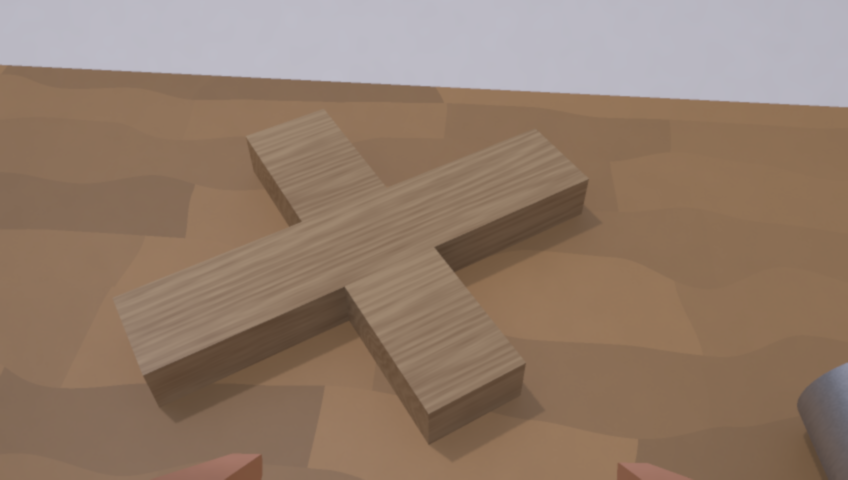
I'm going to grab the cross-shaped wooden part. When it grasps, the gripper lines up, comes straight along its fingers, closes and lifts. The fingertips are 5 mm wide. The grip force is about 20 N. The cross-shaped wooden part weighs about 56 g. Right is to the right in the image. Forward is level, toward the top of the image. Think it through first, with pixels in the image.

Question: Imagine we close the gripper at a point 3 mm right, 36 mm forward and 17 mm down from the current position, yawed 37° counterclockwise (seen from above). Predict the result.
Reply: Open fingertips: (322, 437) and (555, 297)
Their height above the table: 10 mm
Way in: clear.
The fingers overlap it by 10 mm from their tips.
Width at the pads: 28 mm
Once gripped, the pads press on it head-on.
Weight: about 56 g
Center of mass: (368, 252)
The pads can hold that.
Answer: It's held firmly, and lifts cleanly.
